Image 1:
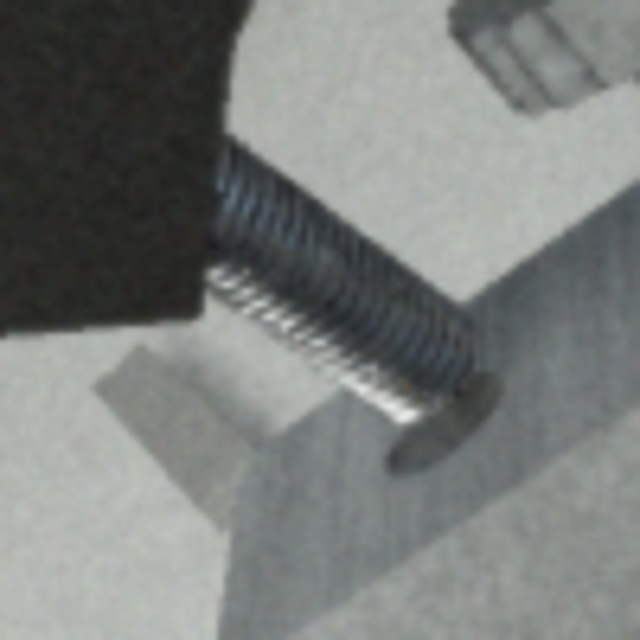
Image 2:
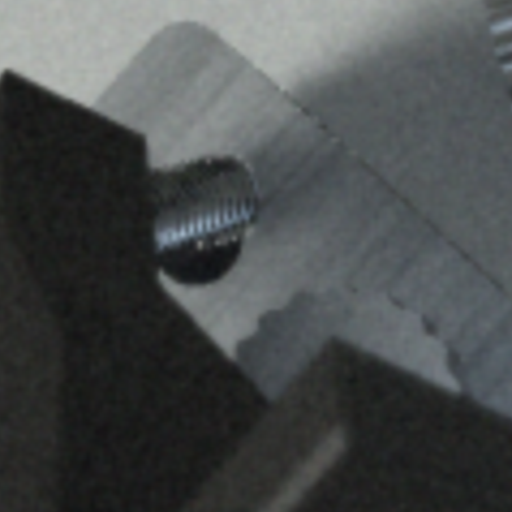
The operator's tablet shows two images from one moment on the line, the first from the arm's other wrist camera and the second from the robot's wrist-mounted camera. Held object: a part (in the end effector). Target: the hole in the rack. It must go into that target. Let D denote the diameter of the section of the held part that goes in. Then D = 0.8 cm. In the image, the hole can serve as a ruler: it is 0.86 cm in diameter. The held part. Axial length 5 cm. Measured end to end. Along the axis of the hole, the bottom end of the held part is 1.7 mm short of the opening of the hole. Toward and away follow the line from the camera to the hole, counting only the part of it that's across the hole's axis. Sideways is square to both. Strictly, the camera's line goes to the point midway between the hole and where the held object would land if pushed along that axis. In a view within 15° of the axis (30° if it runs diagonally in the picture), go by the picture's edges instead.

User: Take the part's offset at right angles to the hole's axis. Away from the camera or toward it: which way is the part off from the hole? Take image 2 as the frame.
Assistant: toward
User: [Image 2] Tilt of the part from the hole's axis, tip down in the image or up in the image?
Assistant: up
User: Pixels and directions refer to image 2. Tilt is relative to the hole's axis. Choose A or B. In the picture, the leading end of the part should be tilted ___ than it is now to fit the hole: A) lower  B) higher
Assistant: A
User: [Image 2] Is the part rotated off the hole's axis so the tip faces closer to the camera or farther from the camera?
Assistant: closer
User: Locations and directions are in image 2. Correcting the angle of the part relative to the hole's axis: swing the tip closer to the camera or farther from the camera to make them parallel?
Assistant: farther
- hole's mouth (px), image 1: [445, 423]
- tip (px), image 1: [428, 366]
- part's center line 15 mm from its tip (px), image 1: [267, 250]
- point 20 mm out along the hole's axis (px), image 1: [222, 170]
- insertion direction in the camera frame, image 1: [0.67, 0.67, 0.31]
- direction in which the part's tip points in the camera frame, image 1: [0.69, 0.36, 0.62]
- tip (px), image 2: [226, 196]
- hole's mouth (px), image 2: [196, 239]
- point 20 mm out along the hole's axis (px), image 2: [123, 202]
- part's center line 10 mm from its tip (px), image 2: [160, 213]
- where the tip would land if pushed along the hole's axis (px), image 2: [232, 199]
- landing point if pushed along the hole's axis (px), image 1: [446, 386]
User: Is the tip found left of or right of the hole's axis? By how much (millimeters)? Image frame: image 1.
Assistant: right, 1.4 mm
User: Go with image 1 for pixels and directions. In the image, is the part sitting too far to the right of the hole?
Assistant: Yes
